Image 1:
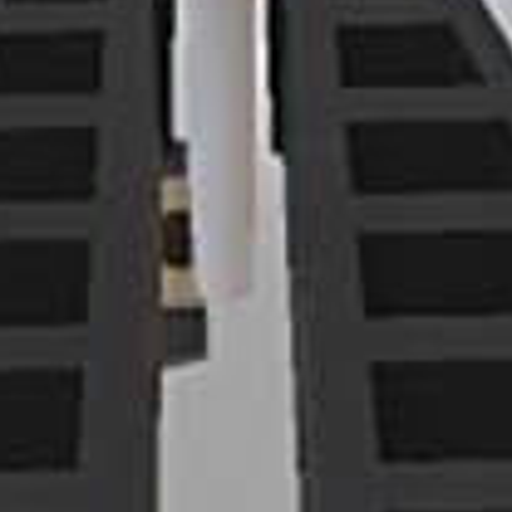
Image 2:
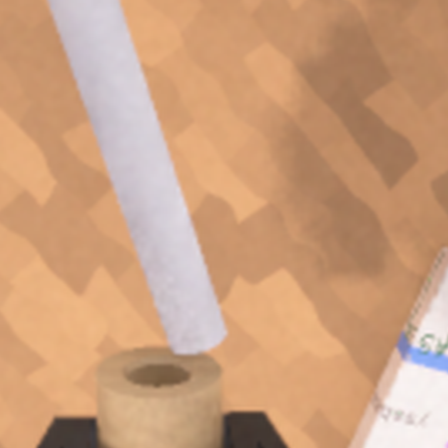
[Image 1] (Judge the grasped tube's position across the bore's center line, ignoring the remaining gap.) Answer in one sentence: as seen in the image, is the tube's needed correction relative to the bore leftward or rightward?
Its needed correction is leftward.
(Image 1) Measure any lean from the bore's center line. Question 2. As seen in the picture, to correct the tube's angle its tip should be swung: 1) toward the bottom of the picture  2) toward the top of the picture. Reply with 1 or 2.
2
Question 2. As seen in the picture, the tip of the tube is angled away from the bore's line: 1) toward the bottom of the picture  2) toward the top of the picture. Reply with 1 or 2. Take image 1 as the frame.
1
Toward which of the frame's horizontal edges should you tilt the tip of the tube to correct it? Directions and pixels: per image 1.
Toward the top edge
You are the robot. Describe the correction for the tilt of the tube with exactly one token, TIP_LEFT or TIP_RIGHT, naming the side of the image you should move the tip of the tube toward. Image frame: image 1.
TIP_LEFT
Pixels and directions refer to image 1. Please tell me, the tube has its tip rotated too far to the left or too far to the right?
Too far to the right.
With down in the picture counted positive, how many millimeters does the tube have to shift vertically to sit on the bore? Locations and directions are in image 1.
-4.6 mm
